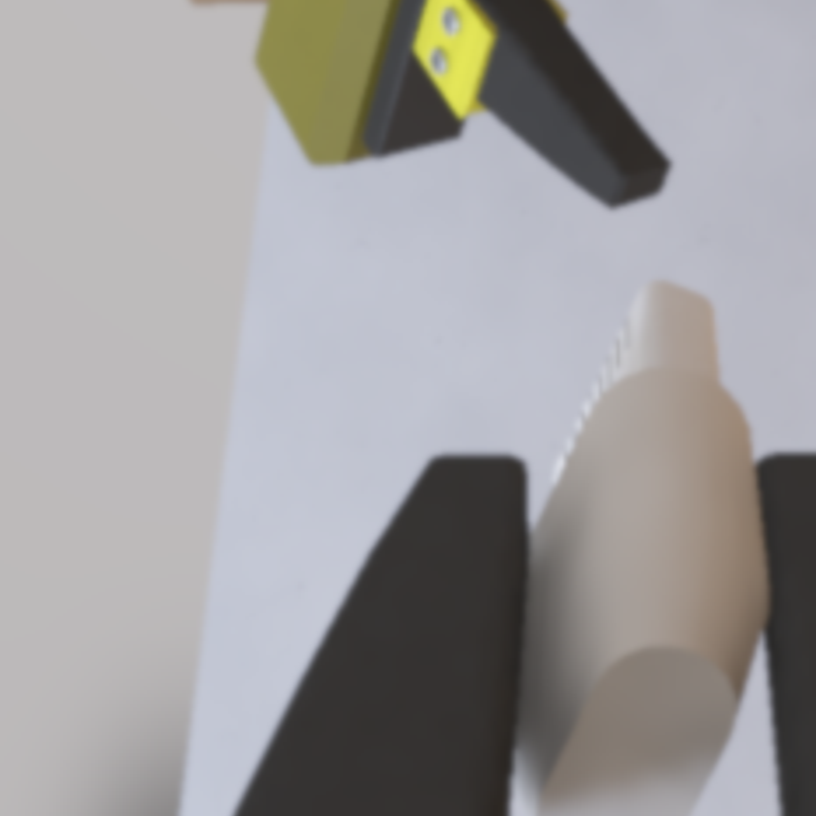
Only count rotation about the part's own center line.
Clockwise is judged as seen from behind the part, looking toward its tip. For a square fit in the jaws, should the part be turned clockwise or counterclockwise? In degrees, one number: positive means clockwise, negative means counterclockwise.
-24
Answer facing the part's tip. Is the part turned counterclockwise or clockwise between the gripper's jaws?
counterclockwise
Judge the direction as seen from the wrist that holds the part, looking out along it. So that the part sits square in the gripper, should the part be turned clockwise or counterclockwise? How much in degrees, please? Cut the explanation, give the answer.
counterclockwise, 24 deg
